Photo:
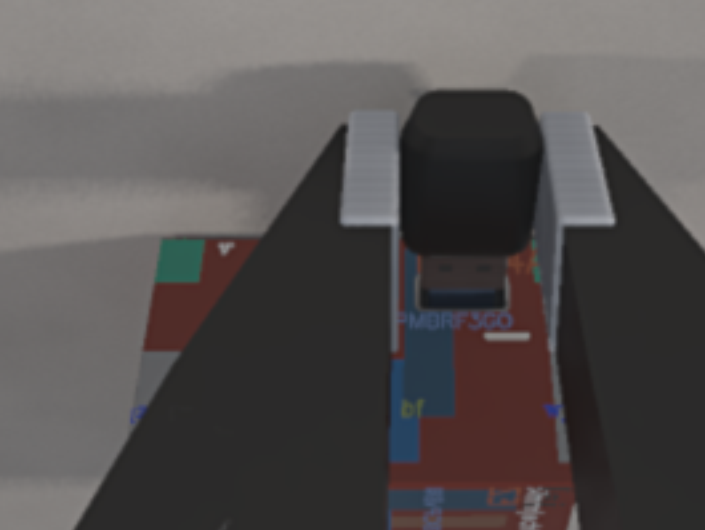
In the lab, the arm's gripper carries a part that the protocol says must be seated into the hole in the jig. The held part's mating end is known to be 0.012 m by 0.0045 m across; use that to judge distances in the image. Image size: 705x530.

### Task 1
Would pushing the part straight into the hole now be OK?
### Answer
Yes. It's lined up and straight, so slide it straight in.

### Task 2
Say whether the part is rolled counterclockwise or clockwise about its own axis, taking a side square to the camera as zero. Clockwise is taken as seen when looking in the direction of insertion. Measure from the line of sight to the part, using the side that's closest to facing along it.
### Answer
Counterclockwise
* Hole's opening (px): (462, 292)
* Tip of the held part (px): (462, 274)
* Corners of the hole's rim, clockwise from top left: (419, 275), (504, 275), (506, 308), (418, 308)
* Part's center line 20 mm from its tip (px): (468, 198)
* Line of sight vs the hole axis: 28°
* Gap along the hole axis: 5 mm
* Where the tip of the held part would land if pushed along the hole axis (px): (461, 291)
